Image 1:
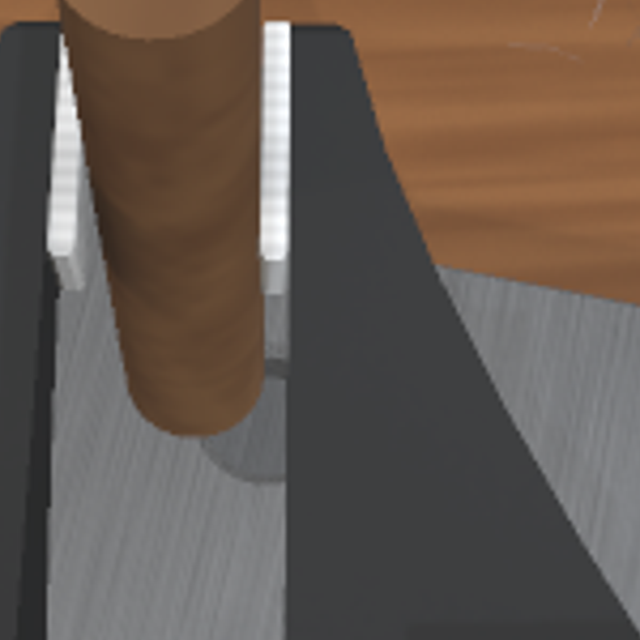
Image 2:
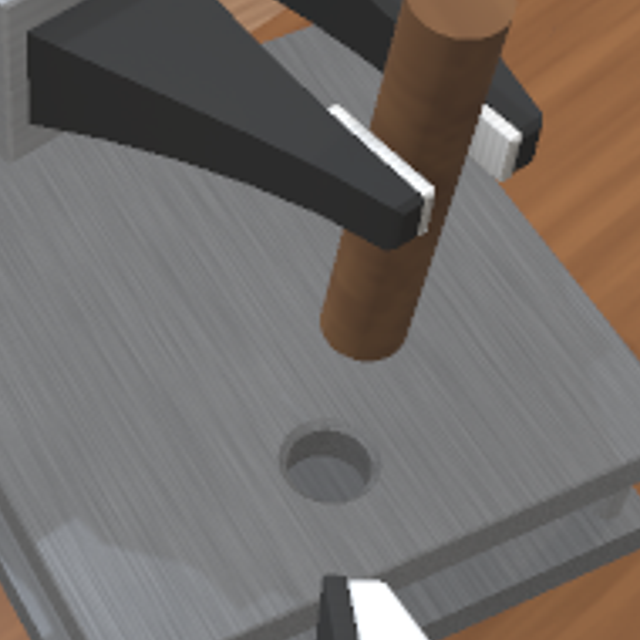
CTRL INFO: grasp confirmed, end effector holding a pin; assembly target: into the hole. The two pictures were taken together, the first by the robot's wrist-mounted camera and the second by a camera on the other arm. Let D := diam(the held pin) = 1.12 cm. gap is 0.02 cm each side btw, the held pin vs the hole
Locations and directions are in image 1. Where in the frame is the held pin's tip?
[195, 373]
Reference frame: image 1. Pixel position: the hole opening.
[267, 412]
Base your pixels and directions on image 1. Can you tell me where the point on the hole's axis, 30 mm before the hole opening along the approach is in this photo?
[264, 302]
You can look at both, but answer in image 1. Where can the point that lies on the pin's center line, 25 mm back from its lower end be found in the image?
[181, 236]
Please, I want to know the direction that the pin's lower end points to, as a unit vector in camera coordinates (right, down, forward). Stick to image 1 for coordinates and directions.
[-0.02, 0.51, 0.86]
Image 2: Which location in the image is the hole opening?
[330, 460]
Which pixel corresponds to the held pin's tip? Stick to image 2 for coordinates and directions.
[363, 324]
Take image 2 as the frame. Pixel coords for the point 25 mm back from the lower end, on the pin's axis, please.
[399, 203]
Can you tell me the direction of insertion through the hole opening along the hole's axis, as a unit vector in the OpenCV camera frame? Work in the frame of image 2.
[-0.01, 0.55, 0.84]
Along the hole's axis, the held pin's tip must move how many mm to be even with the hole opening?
22.0 mm
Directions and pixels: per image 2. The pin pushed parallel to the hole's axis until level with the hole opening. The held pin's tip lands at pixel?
[344, 423]
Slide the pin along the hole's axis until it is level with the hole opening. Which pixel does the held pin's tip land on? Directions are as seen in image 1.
[205, 445]
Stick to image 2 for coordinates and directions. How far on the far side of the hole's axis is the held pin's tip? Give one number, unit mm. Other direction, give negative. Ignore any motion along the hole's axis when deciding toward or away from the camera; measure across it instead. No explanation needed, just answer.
6.4
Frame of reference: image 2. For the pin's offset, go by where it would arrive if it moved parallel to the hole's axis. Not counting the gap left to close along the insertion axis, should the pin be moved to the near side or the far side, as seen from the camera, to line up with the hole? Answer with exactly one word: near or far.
near
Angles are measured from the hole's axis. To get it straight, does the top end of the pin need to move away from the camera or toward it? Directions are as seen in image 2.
Away
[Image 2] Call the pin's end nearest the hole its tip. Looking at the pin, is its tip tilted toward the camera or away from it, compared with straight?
away
